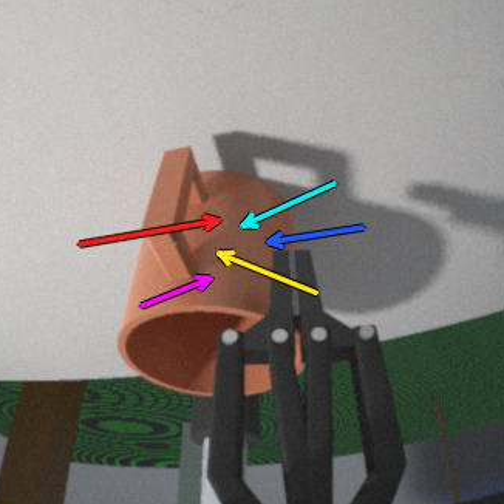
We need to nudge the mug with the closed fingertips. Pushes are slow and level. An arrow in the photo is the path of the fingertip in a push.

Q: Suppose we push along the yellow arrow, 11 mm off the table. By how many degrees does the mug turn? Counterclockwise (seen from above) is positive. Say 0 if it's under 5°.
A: -36
